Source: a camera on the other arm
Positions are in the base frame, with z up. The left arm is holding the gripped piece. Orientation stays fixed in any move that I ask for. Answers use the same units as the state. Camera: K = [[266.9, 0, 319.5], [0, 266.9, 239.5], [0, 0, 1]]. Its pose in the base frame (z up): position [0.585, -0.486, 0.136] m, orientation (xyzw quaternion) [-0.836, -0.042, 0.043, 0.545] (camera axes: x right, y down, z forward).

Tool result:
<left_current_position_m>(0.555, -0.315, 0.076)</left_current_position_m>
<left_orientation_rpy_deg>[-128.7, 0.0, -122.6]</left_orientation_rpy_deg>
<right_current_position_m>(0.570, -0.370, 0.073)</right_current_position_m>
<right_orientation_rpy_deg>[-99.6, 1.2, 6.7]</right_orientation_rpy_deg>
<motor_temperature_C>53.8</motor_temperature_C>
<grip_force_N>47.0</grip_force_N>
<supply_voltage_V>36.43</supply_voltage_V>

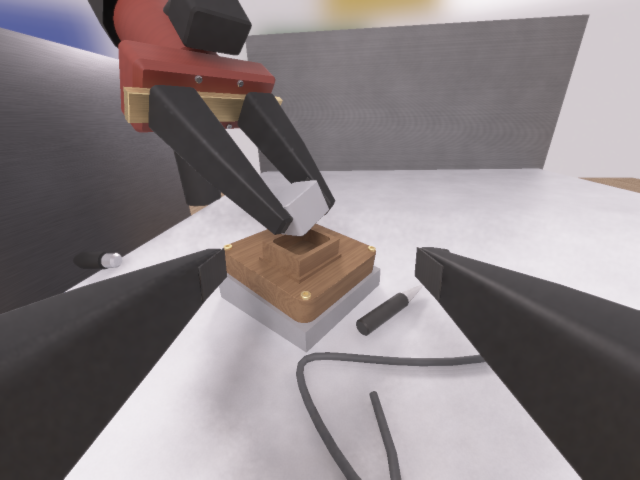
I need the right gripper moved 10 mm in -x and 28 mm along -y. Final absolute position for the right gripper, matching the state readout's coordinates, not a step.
(0.560, -0.398, 0.073)
